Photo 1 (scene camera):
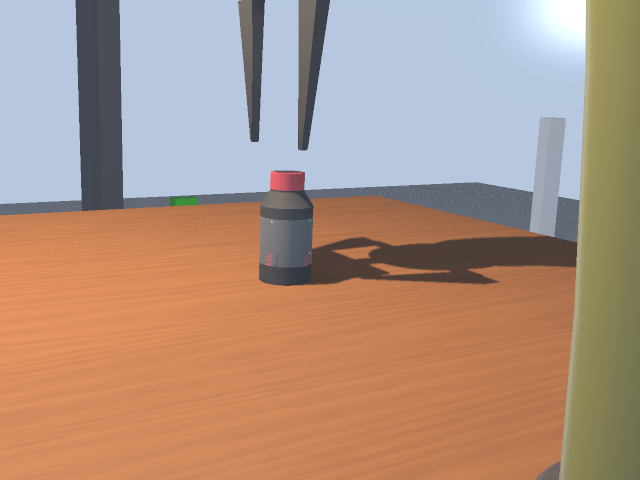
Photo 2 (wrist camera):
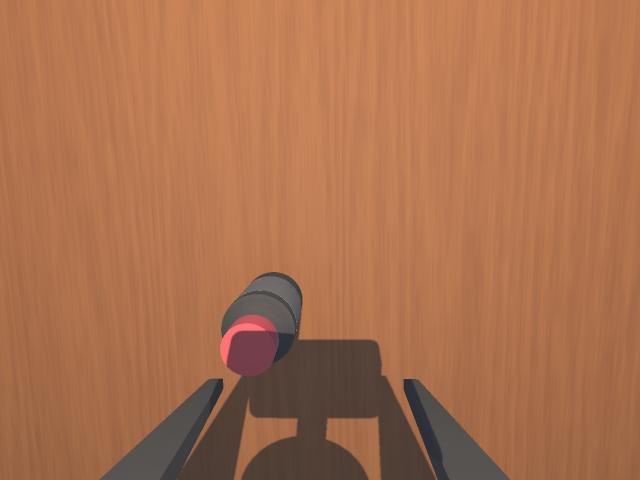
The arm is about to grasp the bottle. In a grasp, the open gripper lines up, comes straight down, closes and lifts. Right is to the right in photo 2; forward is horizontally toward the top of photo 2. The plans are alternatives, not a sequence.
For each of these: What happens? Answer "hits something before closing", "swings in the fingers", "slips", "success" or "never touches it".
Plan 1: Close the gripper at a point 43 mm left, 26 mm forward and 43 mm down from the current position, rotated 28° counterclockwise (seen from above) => slips
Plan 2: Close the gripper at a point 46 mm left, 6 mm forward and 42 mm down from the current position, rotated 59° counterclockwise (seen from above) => slips
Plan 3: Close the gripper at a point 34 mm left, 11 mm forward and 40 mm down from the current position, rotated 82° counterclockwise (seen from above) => success
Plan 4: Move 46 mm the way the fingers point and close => hits something before closing
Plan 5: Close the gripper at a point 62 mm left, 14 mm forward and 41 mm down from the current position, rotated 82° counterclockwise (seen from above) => never touches it
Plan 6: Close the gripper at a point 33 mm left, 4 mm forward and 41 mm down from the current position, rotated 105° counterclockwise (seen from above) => success
